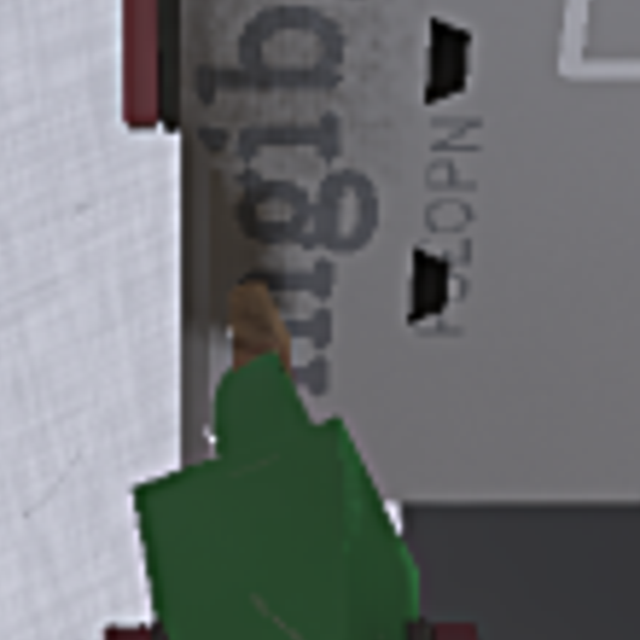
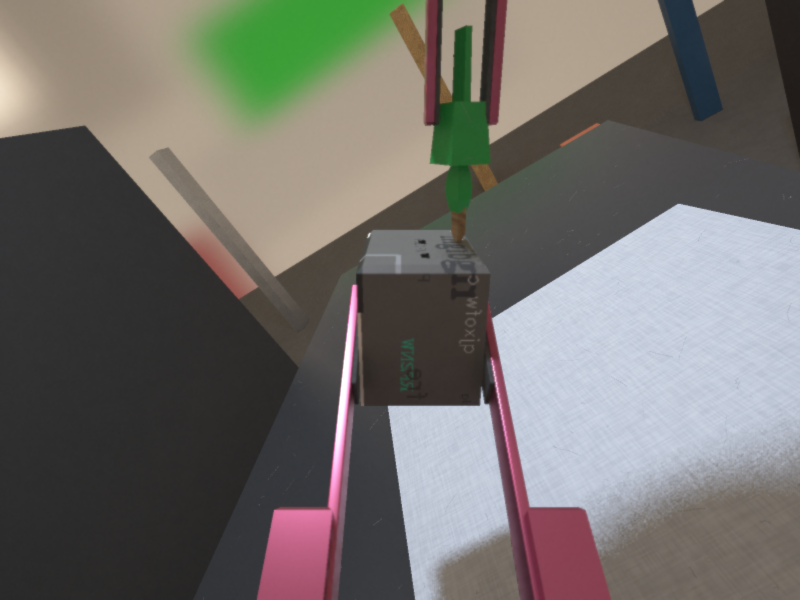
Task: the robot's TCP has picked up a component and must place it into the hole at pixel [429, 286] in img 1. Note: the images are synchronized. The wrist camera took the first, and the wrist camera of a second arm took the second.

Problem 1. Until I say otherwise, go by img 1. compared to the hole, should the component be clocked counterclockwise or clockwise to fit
clockwise
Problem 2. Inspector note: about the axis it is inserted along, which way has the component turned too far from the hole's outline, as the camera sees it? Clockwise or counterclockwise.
counterclockwise
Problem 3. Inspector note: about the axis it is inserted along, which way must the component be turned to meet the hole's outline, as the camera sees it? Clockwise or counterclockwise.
clockwise
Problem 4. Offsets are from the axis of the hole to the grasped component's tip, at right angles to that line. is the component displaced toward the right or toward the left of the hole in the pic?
toward the left
